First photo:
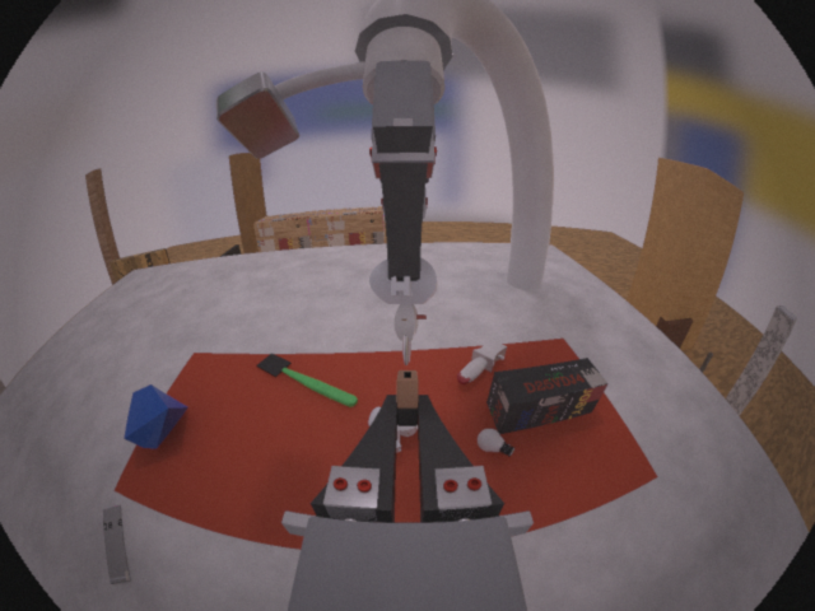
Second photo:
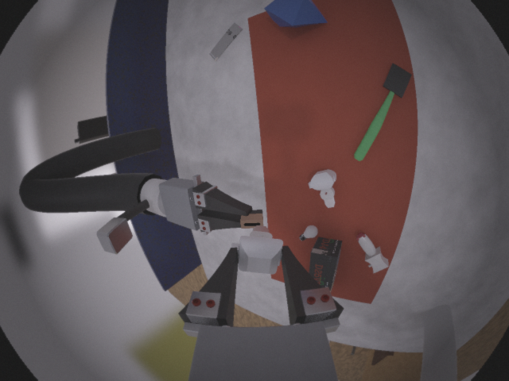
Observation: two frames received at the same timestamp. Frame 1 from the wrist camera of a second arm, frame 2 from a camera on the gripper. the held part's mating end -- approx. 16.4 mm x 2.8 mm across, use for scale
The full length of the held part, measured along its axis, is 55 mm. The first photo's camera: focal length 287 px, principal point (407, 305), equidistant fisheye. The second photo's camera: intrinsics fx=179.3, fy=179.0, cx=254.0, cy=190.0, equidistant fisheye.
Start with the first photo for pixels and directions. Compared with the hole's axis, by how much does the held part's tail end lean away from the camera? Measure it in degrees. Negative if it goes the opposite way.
-4

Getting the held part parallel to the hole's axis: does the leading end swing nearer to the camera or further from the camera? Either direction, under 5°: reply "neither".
neither

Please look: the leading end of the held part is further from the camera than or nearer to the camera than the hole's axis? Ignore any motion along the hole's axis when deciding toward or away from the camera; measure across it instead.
further

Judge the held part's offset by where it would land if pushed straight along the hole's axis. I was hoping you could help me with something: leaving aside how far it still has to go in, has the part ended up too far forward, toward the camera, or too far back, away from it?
back

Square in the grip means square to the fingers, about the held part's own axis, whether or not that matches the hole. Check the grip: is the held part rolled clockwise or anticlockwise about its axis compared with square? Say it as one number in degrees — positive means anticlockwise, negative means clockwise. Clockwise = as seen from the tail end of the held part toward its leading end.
-7

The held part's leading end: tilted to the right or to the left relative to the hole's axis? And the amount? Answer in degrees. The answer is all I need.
0°

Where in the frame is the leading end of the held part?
(407, 363)

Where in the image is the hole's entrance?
(407, 374)

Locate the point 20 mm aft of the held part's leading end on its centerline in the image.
(407, 326)

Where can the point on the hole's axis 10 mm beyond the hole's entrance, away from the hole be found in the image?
(407, 355)

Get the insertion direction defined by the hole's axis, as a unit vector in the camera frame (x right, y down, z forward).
[0.00, 1.00, -0.04]

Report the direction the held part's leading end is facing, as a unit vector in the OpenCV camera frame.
[0.00, 1.00, 0.02]

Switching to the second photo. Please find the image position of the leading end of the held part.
(261, 226)

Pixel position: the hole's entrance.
(252, 224)

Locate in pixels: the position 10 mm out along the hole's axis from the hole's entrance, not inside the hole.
(251, 230)

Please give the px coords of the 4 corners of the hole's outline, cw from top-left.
(244, 223), (259, 223), (260, 225), (244, 226)

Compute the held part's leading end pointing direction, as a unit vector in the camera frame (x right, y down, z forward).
[0.07, -0.37, 0.92]

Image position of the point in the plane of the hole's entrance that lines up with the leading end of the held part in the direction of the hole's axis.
(261, 224)

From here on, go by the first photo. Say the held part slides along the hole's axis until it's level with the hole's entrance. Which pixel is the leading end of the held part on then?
(407, 371)

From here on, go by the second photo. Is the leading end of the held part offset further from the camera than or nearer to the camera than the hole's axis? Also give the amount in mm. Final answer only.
0.4 mm nearer
